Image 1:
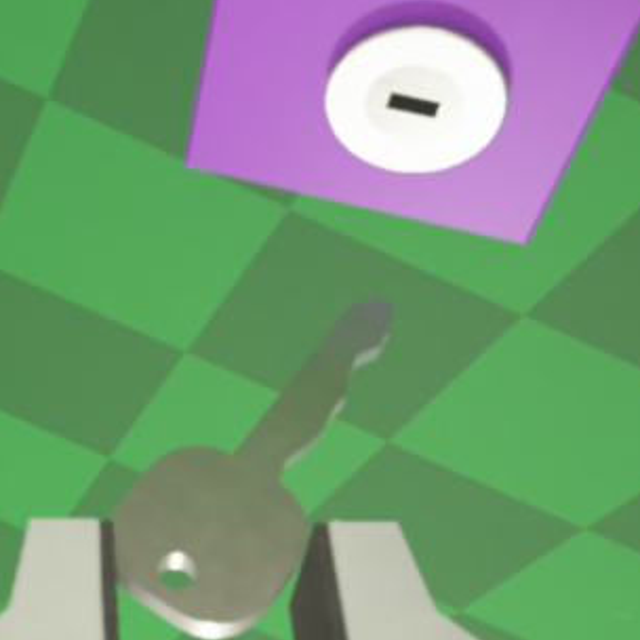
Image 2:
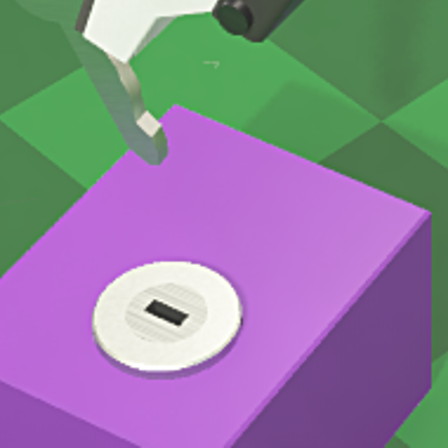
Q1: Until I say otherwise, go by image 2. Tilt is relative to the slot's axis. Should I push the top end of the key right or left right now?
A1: Right
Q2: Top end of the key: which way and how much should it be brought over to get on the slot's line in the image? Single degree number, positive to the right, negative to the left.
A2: 19.9°
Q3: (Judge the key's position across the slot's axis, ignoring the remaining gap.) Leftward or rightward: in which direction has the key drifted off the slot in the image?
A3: Rightward
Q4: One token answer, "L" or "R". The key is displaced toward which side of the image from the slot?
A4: R
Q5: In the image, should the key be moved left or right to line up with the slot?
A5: Left
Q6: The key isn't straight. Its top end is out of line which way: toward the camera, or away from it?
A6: away
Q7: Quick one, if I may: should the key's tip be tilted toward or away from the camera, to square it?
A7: Away
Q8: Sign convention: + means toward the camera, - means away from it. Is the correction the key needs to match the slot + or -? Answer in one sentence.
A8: The correction is -.
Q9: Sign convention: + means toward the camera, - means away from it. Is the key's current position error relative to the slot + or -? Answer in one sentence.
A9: The error is +.
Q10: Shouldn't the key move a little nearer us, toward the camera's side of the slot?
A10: No
